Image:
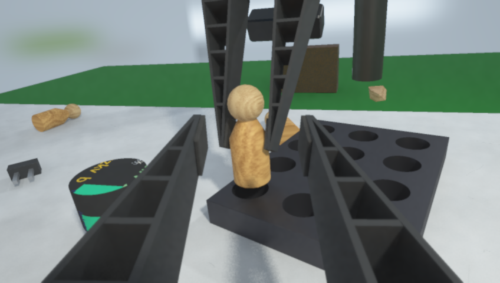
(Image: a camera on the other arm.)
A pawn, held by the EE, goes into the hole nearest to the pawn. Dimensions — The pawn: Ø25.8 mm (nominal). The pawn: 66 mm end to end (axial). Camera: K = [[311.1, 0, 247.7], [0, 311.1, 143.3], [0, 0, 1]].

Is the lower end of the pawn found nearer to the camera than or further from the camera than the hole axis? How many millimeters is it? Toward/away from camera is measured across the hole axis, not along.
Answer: 4 mm further

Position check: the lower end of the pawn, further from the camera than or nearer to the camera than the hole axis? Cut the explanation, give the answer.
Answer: Further

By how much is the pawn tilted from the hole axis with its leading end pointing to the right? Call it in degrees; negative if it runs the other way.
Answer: 0

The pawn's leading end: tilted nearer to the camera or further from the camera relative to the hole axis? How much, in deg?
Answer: 1° further

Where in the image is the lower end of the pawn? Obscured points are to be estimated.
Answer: (252, 178)

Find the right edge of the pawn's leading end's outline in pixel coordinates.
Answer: (269, 176)

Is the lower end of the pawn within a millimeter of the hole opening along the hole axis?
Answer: No

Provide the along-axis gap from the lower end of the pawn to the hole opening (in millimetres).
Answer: 5

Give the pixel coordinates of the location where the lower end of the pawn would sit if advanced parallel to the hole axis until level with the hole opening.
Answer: (252, 185)
